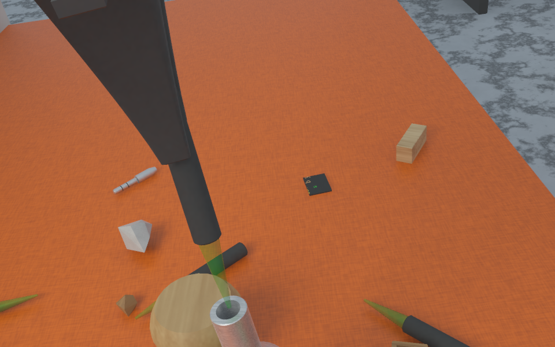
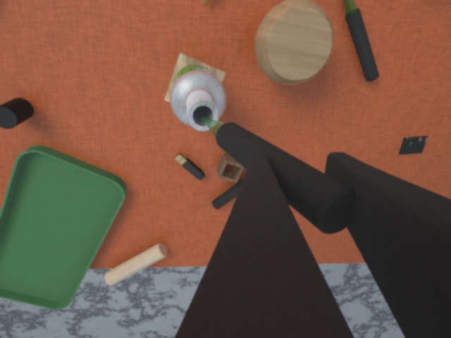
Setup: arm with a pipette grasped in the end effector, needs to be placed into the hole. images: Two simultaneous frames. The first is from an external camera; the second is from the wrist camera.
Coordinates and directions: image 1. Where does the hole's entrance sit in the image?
(228, 309)
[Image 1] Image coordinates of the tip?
(229, 307)
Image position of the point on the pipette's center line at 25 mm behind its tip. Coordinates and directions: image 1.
(215, 263)
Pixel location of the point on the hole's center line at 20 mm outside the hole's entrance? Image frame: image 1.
(217, 281)
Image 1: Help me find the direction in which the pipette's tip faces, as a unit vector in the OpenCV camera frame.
[0.24, 0.92, 0.30]
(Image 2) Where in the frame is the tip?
(203, 118)
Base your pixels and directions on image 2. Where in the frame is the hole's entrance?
(203, 116)
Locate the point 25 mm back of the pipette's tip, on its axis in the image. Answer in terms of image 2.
(218, 128)
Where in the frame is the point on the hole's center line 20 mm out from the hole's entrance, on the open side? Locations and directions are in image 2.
(205, 124)
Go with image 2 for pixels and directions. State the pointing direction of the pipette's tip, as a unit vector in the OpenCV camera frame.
[-0.39, -0.38, 0.84]
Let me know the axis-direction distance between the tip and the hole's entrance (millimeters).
1.4
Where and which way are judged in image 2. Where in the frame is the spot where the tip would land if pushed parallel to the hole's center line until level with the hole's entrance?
(203, 117)
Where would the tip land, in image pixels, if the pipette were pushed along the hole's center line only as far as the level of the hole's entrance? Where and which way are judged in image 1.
(230, 309)
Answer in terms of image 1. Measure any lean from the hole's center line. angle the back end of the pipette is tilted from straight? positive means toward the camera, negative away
-15°
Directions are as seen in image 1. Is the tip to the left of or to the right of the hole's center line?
right
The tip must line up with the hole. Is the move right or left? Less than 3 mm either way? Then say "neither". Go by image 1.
neither
